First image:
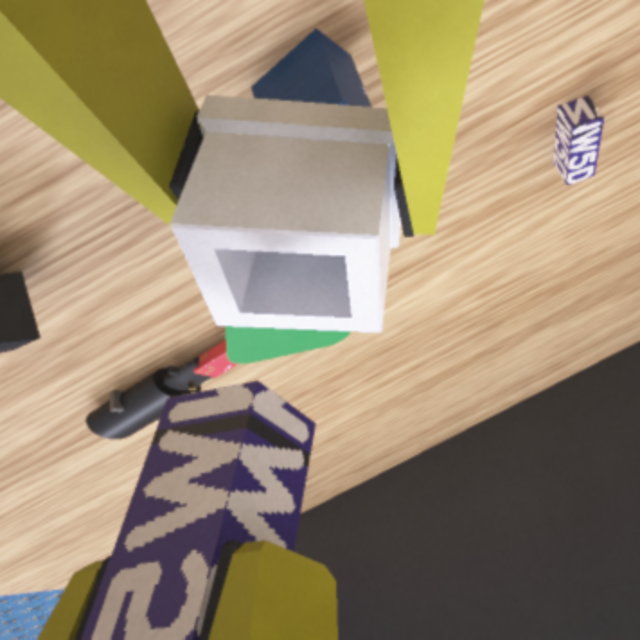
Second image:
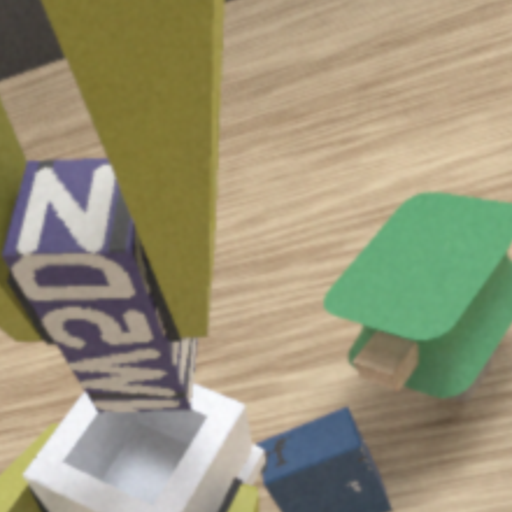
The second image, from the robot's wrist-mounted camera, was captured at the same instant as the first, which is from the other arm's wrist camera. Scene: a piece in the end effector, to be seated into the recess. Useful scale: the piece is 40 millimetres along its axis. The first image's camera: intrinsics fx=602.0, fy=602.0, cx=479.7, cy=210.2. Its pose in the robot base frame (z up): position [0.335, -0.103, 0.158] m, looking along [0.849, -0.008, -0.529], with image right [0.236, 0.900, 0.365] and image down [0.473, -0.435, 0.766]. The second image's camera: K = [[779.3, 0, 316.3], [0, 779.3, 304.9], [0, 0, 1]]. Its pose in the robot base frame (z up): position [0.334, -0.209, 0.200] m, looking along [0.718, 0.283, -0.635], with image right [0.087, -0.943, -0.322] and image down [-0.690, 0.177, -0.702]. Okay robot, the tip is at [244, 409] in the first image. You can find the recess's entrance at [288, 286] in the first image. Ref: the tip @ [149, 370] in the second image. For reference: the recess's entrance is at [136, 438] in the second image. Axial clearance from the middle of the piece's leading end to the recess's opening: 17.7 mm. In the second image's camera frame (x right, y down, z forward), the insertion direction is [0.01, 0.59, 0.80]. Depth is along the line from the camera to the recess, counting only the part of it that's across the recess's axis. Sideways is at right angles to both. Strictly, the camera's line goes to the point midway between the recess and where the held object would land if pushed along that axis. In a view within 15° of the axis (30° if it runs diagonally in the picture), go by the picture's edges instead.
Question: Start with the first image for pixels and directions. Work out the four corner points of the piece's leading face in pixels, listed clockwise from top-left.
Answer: [167, 396], [258, 378], [316, 421], [233, 436]
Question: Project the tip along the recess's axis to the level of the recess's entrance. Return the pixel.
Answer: [270, 301]
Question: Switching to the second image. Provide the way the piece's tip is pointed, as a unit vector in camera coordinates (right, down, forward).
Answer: [0.03, 0.55, 0.83]
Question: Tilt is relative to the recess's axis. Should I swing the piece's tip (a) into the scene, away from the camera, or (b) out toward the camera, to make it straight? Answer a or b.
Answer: b
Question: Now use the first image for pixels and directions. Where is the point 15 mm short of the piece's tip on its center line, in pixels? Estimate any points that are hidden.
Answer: [215, 524]
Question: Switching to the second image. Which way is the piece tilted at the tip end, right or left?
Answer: Right
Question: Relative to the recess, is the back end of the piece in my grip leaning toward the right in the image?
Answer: No
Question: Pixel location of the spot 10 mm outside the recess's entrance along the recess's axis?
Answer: [124, 410]
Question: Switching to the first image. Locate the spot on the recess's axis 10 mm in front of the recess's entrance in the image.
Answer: [275, 345]
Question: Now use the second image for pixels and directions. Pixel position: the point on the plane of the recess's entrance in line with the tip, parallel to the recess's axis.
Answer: [168, 423]
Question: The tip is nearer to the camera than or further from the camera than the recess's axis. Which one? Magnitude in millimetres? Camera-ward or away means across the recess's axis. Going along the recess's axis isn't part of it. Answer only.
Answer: 0.4 mm further
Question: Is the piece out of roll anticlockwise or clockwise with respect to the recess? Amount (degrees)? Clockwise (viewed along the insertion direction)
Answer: 26° anticlockwise
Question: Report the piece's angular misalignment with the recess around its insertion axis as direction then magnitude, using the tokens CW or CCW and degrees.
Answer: CCW 26
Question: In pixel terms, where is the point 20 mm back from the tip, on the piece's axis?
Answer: [119, 300]
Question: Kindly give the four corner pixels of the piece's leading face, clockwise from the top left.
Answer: [110, 332], [198, 330], [191, 411], [97, 413]
